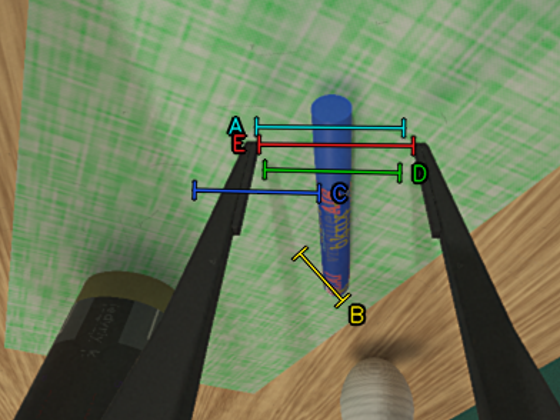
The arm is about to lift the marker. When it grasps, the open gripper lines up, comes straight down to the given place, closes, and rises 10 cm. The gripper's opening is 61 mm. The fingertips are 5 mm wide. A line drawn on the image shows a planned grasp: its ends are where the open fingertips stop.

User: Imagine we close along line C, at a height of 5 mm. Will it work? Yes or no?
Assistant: No
